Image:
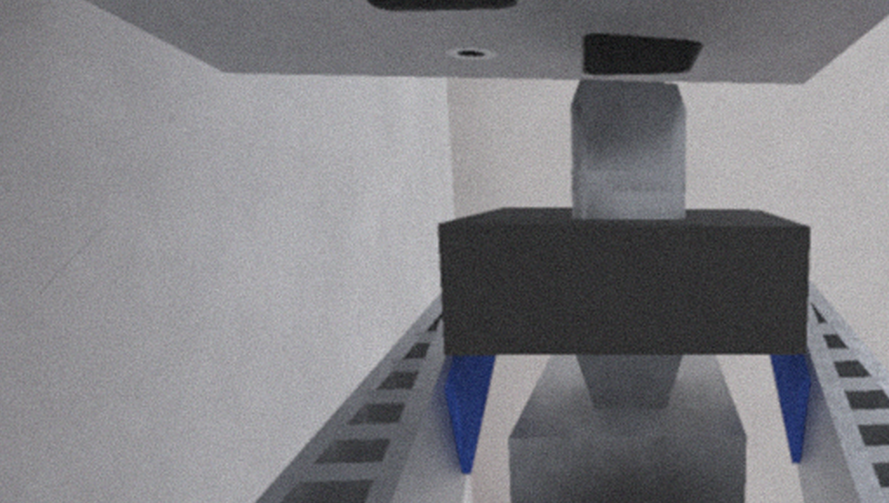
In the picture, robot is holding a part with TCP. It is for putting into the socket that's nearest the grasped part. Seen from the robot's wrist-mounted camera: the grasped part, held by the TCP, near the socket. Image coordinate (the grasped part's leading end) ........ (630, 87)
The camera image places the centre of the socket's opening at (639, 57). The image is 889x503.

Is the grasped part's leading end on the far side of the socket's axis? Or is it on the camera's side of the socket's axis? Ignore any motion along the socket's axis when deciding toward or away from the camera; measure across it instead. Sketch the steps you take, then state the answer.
Tip at (630, 87), socket at (639, 57)
Gap along the axis ≈ 5.5 mm
Pushed straight in, it lands at (629, 54)
Its miss has a component of 3.2 px towards the camera
Scale that way ≈ 1.41 px/mm
Offset = 3.2 / 1.41 = 2.3 mm
Answer: Camera's side
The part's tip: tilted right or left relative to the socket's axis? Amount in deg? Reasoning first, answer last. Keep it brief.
Tip at (630, 87)
50 mm back along its center line: (631, 376)
If it were straight, that would be at (636, 381)
The difference has a component of 4.4 px left
At about 5.65 px/mm, that's 4.4 / 5.65 = 0.8 mm
Its tail end leans asin(0.8 / 50) = 1° that way, so its tip points right
Answer: Right, 1 degree
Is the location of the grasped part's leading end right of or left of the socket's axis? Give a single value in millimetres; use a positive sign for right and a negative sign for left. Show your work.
Tip at (630, 87), socket at (639, 57)
Gap along the axis ≈ 5.5 mm
Pushed straight in, it lands at (629, 54)
Its miss has a component of 10.4 px left
Scale that way ≈ 5.93 px/mm
Offset = 10.4 / 5.93 = 1.8 mm
Answer: -1.8
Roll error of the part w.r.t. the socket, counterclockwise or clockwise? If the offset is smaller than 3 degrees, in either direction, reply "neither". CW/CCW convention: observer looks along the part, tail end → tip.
Counterclockwise
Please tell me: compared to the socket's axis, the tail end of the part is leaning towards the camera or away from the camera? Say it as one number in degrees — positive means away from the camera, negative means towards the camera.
+6
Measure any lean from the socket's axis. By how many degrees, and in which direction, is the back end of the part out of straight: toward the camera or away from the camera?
6°, away from the camera
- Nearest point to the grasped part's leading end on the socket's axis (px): (640, 90)
